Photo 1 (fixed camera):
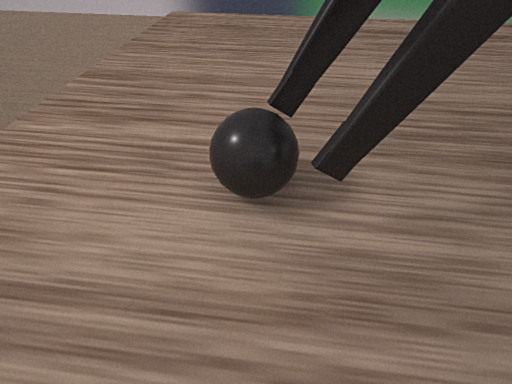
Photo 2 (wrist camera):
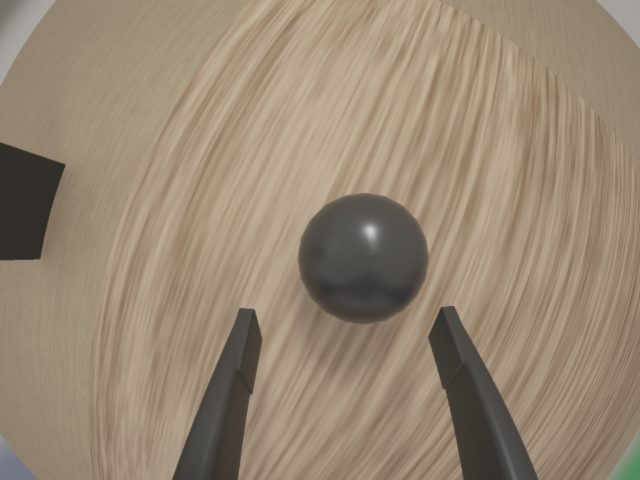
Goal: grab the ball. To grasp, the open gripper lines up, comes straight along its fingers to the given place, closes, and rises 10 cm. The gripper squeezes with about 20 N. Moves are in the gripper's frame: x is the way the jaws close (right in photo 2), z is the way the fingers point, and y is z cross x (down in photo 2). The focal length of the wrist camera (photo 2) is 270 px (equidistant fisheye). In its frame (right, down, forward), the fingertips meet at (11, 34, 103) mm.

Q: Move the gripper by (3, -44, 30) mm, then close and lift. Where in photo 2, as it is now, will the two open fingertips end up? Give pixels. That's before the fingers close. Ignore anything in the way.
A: (267, 192) and (442, 195)

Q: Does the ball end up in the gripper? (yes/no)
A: no

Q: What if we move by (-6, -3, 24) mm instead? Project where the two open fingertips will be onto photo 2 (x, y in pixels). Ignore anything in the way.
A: (254, 280) and (408, 280)

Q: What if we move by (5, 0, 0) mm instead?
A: (270, 325) and (443, 321)

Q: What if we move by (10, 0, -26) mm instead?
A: (275, 382) and (472, 370)

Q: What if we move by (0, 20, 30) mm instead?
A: (275, 305) and (408, 305)
